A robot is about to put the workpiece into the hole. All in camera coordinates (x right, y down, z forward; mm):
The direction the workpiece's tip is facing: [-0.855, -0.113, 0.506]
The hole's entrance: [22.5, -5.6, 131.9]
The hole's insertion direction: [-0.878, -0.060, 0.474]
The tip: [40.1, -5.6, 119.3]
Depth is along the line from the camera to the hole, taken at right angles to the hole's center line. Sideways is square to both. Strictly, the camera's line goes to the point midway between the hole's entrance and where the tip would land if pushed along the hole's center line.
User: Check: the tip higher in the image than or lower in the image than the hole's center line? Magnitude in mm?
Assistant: 1.4 mm higher
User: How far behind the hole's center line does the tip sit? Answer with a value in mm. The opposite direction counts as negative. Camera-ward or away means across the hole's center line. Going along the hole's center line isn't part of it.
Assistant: -2.7
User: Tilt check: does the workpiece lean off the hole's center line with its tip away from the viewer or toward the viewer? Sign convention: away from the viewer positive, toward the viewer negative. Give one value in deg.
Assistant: 2
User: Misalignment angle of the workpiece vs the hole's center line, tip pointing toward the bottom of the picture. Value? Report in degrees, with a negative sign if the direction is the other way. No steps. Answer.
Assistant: -3
